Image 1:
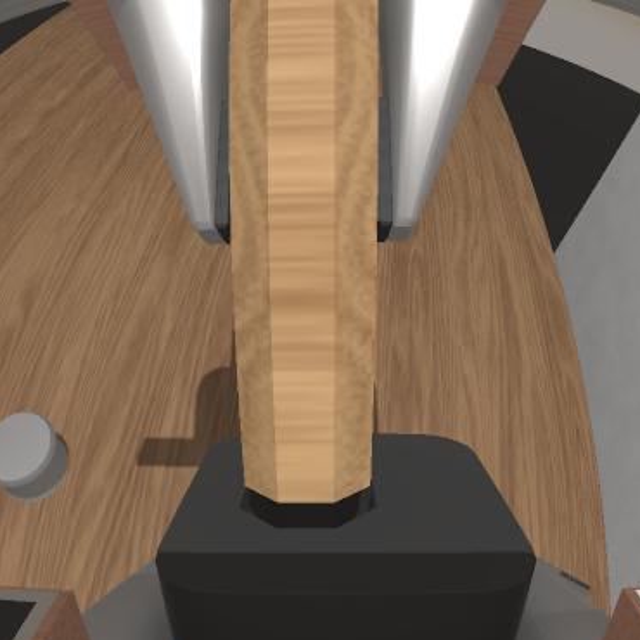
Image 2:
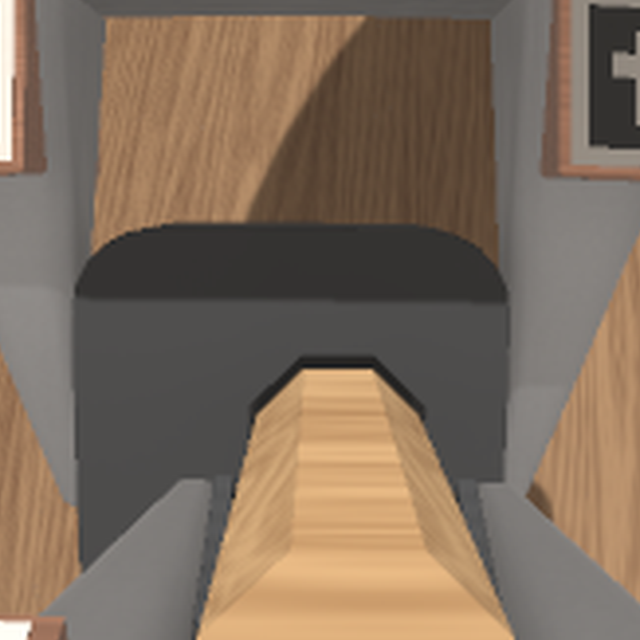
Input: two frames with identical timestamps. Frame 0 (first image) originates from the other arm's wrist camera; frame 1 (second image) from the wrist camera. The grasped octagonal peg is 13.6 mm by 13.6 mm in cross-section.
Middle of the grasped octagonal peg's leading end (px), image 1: (308, 474)
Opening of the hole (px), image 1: (308, 494)
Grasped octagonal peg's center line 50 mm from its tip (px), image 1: (304, 17)
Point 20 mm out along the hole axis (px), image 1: (305, 319)
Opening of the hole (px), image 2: (337, 442)
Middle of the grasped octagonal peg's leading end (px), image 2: (337, 448)
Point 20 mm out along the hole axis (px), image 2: (341, 500)
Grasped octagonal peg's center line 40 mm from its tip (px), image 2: (349, 610)
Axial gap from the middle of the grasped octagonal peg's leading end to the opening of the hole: 0.25 cm
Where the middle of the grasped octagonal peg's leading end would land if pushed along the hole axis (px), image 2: (337, 442)
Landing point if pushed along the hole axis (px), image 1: (308, 494)
